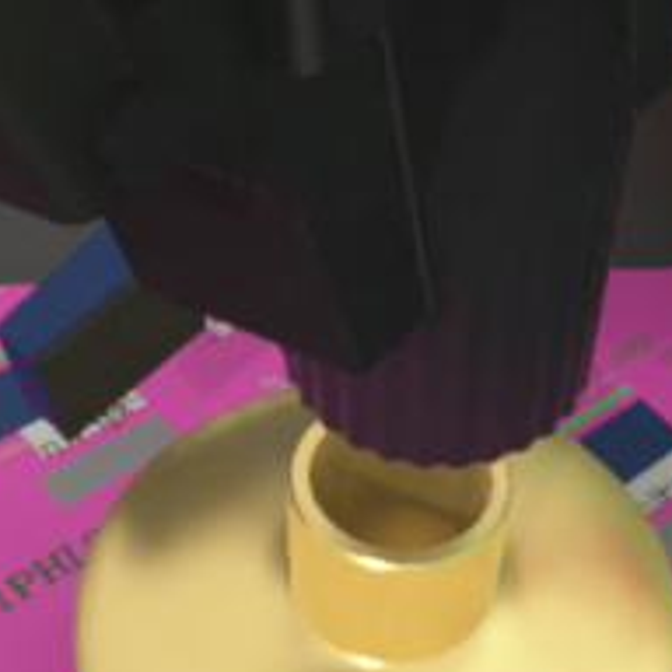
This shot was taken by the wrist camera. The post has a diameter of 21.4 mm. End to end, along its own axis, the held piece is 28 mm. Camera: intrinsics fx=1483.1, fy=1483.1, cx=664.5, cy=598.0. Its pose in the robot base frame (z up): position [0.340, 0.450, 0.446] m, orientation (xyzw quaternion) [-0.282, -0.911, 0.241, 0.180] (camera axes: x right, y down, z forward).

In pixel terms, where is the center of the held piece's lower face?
(439, 342)
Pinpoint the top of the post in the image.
(401, 476)
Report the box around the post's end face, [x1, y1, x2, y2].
[292, 394, 508, 564]
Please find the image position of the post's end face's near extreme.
(393, 563)
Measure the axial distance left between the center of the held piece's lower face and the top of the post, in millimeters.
22
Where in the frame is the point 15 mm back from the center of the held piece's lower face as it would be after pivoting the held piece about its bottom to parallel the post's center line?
(452, 205)
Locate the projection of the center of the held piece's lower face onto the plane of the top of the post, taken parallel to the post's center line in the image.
(424, 497)
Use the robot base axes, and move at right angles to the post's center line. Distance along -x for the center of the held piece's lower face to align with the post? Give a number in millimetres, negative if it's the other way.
0
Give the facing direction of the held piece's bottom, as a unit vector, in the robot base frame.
[-0.06, -0.02, -1.00]
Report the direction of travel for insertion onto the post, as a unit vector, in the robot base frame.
[0.00, 0.00, -1.00]
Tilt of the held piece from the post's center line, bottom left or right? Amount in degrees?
2 deg right
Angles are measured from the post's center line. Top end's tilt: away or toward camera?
toward
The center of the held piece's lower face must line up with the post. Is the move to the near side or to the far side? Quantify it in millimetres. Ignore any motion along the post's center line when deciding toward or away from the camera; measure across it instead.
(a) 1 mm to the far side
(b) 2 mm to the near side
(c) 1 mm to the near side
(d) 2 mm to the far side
d
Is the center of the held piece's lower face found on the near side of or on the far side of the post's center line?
near side
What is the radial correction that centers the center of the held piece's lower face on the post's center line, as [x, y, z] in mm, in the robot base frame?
[0.5, -3.1, 0.0]
